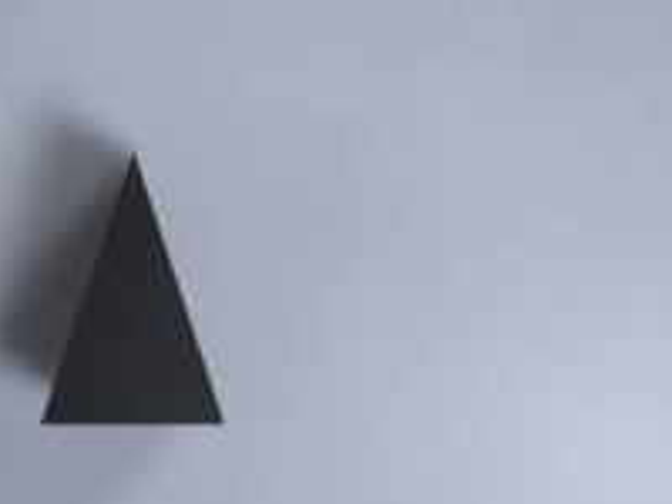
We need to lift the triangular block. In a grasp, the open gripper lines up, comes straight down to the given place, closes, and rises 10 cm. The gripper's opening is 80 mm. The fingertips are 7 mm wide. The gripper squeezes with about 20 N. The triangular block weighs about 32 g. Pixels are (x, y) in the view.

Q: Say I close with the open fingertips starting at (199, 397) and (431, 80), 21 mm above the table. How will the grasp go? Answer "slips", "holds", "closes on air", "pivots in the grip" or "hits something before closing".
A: hits something before closing
